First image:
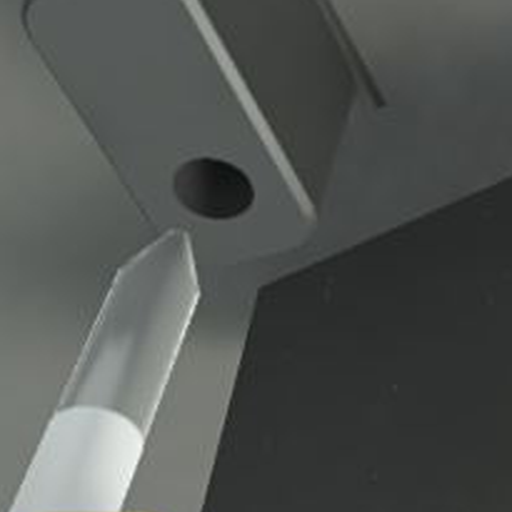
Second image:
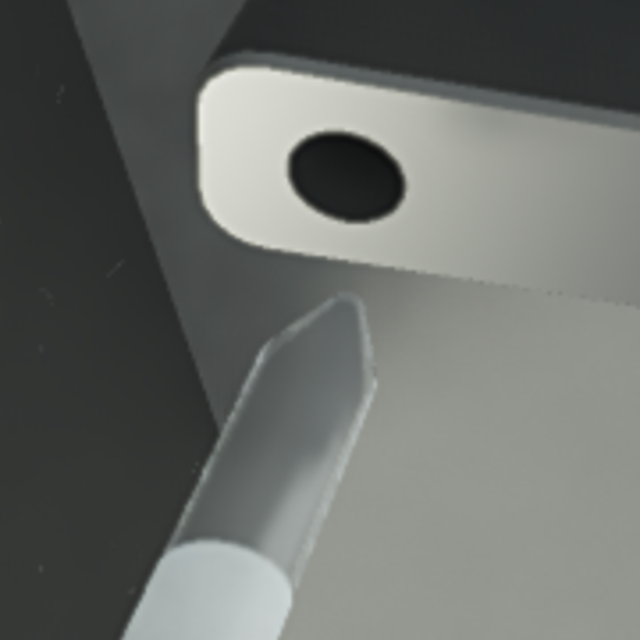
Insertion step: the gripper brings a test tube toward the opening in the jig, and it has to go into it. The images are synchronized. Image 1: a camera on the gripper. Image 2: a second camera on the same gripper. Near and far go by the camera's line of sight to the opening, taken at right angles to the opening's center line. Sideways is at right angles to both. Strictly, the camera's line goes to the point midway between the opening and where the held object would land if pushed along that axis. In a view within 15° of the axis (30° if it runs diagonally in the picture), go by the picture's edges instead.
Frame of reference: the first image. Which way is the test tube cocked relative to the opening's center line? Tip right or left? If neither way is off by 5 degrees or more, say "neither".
neither
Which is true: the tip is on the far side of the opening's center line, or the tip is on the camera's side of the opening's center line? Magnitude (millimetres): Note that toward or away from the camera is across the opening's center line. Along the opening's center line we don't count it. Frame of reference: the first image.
3.9 mm to the camera's side
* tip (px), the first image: (178, 236)
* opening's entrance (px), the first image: (213, 189)
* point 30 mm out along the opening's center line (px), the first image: (138, 378)
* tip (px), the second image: (348, 302)
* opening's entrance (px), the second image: (346, 177)
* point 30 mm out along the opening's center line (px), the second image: (220, 442)
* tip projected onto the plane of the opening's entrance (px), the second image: (394, 197)
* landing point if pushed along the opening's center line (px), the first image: (208, 162)
